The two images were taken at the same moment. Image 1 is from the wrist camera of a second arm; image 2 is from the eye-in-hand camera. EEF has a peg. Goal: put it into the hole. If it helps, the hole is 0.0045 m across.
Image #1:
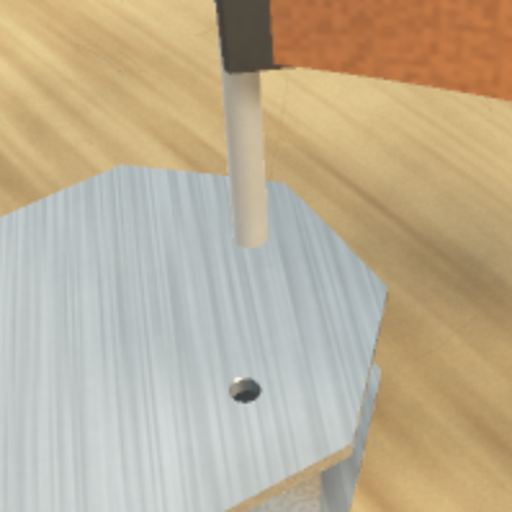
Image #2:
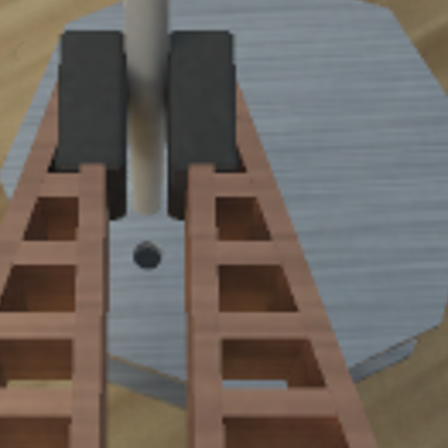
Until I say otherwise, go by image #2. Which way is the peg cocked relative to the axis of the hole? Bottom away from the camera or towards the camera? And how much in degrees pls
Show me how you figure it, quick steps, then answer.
If it were straight, the peg would be seen about 21° from end-on
It's seen about 20° from end-on
Its upper end leans 21 - 20 = 1° towards the camera, so its bottom points away from the camera
So: away, 1 deg

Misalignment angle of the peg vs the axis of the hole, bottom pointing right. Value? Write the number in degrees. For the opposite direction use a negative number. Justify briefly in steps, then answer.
Bottom at (147, 201)
50 mm back along its center line: (147, 14)
If it were straight, that would be at (147, 9)
The difference has a component of 0.1 px right
At about 10.74 px/mm, that's 0.1 / 10.74 = 0.0 mm
Its upper end leans asin(0.0 / 50) = 0° that way
So: 0

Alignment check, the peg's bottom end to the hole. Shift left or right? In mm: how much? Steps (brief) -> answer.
Bottom at (147, 201), hole at (147, 255)
Gap along the axis ≈ 30.3 mm
Pushed straight in, it lands at (147, 269)
Its miss has a component of 0.8 px left
Scale that way ≈ 6.25 px/mm
Offset = 0.8 / 6.25 = 0.1 mm
So: right, 0.1 mm

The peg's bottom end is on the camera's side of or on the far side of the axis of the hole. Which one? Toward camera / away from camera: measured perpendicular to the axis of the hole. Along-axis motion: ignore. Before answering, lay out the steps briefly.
Image #2: bottom at (147, 201), hole at (147, 255)
Image #1: bottom at (250, 236), hole at (245, 389)
Let g be the gap along the axis, d the offset away from image #2's camera, and s the offset to the right in image #2
s ≈ -0.1 mm
In image #2 it looks 7.3 mm out along the axis: 0.31 g + 0.95 d = 7.3
In image #1 it looks 18.8 mm out along the axis: 0.62 g - 0.01 d + 0.78 s = 18.8
Solving: g = 30.4 mm, d = -2.2 mm
So: camera's side
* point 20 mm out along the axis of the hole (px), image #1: (236, 295)
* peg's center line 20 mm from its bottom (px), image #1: (242, 103)
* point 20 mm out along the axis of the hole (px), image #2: (147, 212)
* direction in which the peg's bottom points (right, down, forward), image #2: [0.00, 0.40, 0.92]
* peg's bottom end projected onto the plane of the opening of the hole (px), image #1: (261, 388)
